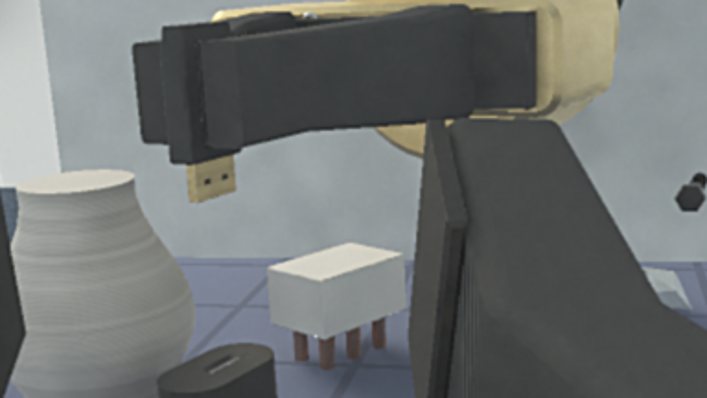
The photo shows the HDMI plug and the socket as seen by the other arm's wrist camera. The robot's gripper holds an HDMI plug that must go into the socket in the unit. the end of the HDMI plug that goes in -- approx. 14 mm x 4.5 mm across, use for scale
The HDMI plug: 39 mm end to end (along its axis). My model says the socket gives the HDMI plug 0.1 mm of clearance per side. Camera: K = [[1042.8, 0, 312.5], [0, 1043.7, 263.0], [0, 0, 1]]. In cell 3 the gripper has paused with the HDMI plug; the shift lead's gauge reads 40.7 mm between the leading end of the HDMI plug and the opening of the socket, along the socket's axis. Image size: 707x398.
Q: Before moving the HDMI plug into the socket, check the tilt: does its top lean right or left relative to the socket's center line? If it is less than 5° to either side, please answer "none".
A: none
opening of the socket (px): (224, 361)
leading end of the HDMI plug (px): (210, 196)
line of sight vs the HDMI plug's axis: 79°
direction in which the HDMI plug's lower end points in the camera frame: [0.05, 0.96, 0.26]
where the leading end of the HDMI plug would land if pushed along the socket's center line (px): (224, 361)
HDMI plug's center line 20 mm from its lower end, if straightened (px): (202, 110)
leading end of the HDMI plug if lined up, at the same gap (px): (209, 196)
